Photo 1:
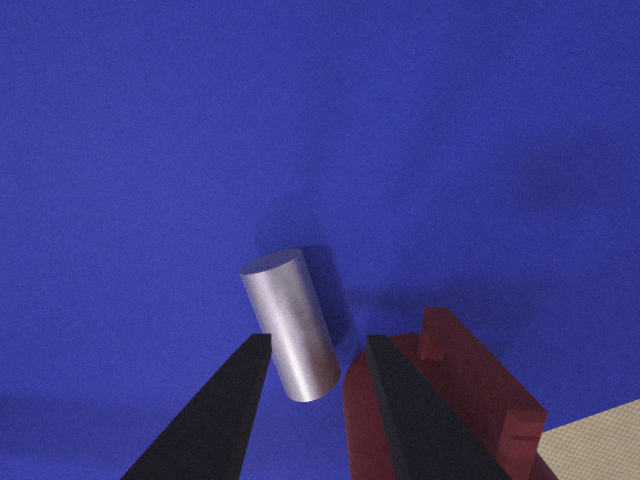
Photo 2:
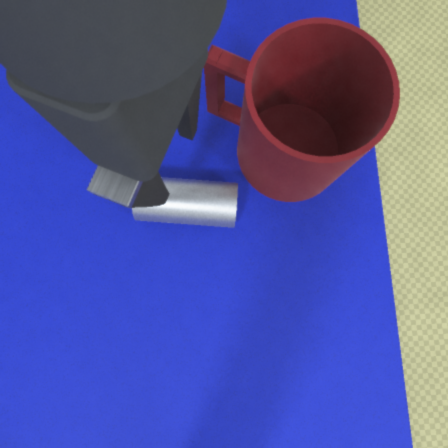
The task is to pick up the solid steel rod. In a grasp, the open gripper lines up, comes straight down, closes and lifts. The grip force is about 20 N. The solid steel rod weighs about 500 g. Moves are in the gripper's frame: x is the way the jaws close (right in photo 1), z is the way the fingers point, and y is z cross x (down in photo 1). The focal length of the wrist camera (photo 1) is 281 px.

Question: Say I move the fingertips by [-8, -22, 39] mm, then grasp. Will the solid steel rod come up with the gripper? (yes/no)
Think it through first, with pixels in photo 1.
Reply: Open fingertips: [268, 262] and [341, 263]
Their height above the table: 14 mm
Way in: a finger hits the solid steel rod at [260, 272].
Answer: no

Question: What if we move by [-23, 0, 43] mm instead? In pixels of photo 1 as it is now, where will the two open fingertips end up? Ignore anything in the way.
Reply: [242, 298] and [312, 298]

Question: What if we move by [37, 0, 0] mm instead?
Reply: [361, 343] and [455, 344]
